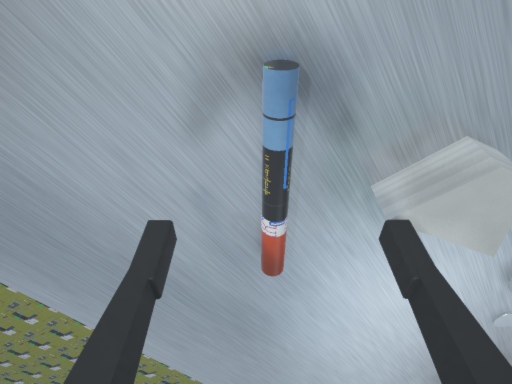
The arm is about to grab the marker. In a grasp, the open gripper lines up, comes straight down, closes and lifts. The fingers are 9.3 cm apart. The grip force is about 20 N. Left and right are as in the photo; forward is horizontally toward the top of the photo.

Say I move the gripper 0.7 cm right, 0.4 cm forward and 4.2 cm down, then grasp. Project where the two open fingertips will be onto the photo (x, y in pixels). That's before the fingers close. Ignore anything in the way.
(201, 169) and (370, 169)

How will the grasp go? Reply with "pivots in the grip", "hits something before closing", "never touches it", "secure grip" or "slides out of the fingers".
secure grip
